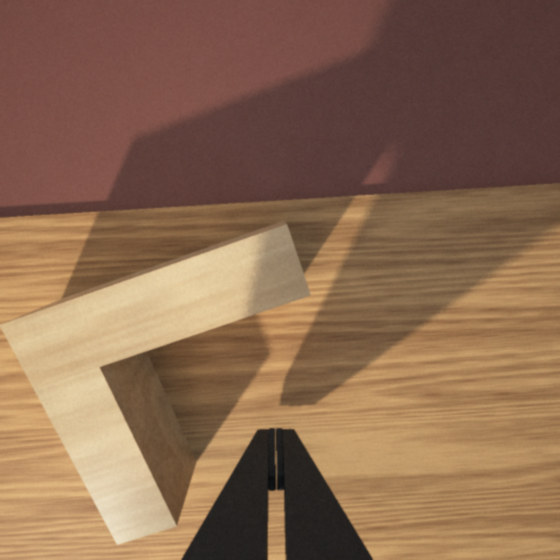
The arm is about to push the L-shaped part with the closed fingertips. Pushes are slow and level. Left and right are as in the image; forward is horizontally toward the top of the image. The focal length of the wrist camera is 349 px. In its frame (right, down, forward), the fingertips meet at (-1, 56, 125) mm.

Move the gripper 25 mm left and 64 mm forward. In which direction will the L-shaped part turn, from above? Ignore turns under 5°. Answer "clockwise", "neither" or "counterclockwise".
counterclockwise

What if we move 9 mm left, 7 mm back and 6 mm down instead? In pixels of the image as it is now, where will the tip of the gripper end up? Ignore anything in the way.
(251, 441)

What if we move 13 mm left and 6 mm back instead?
(240, 449)

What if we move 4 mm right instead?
(288, 435)

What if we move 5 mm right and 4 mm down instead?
(289, 428)
